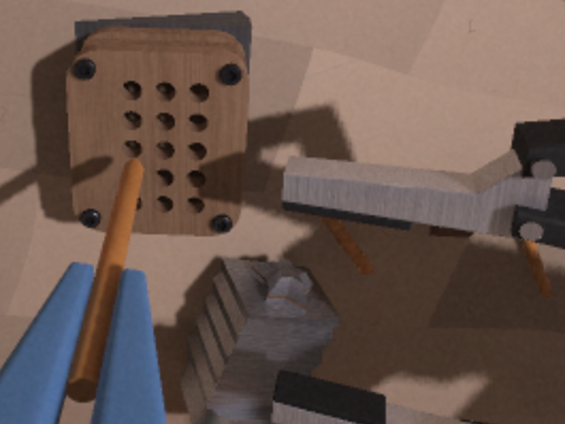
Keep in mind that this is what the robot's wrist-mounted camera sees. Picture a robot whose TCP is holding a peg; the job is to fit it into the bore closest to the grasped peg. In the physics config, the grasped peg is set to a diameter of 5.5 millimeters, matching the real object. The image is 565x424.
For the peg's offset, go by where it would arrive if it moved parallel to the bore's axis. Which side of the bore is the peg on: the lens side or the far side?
the lens side

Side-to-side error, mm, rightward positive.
1.7 mm

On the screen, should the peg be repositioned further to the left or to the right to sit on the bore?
It should be repositioned further to the left.
